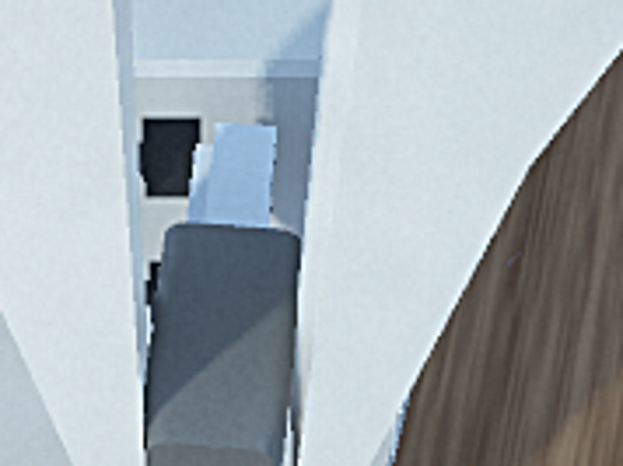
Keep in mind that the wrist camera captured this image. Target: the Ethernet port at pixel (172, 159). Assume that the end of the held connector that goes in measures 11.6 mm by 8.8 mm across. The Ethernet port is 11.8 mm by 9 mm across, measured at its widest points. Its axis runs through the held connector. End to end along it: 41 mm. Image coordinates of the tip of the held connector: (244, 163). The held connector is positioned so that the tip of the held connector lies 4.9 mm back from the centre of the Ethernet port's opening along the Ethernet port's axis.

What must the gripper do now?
Swing the held connector's back end 6 degrees right and 2 degrees towards the camera, pivoting on its tip. Move the held connector 8.3 mm left and 3.9 mm away from the camera. Then guide it straight in.
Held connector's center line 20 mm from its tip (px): (228, 309)
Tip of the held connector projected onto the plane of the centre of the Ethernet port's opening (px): (244, 131)
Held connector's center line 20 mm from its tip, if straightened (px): (247, 305)
